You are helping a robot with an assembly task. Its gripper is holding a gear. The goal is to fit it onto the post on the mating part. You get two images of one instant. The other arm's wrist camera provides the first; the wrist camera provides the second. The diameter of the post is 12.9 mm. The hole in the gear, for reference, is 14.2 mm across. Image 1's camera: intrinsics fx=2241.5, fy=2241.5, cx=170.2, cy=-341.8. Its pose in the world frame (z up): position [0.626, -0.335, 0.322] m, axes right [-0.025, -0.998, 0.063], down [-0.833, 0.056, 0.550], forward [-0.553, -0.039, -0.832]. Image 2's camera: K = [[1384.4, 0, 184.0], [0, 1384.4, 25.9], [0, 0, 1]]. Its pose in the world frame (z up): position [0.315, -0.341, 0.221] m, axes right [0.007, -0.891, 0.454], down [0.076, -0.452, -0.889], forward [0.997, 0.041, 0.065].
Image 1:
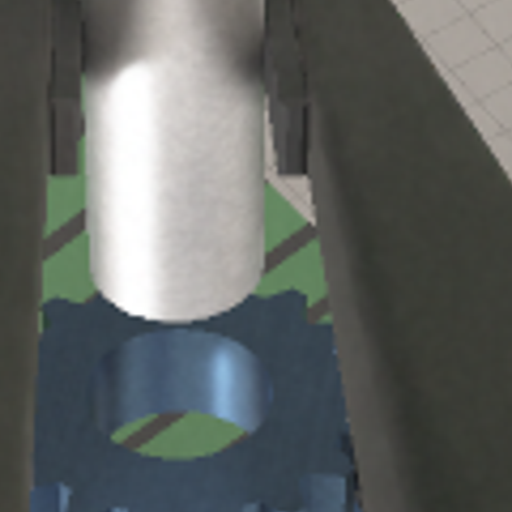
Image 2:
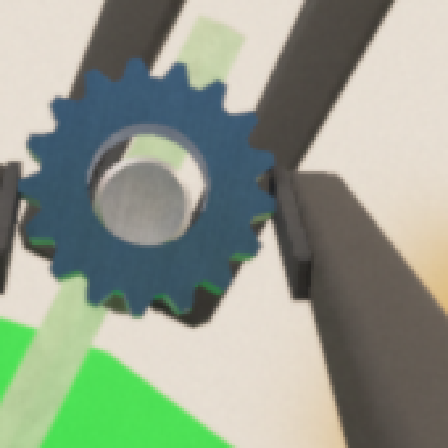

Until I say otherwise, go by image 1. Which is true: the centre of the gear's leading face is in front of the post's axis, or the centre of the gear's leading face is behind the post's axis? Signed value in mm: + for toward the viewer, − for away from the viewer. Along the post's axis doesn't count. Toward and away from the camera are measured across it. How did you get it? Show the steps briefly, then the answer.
Leading end at (179, 391), post at (176, 272)
Gap along the axis ≈ 11.0 mm
Pushed straight on, it lands at (176, 272)
Its miss has a component of 0.0 px away from the viewer
Scale that way ≈ 8.65 px/mm
Offset = 0.0 / 8.65 = 0.0 mm
=> 0.0
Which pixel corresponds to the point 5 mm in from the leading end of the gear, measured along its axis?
(180, 443)
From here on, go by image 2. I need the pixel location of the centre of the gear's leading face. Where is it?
(146, 192)
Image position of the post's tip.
(143, 204)
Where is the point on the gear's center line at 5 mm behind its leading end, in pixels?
(147, 187)
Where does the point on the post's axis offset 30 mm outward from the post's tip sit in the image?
(151, 169)
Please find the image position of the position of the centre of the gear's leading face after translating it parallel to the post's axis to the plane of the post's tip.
(143, 204)
